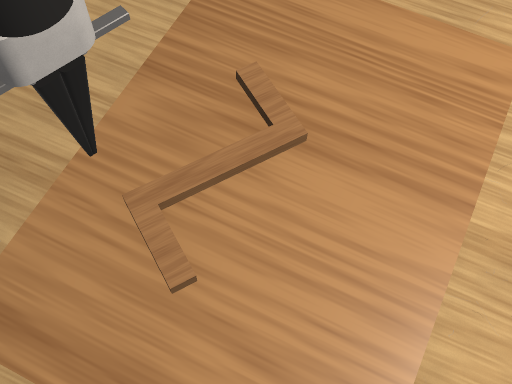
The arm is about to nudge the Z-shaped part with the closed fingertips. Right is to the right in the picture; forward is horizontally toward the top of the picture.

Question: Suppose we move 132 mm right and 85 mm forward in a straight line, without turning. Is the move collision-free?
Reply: No.
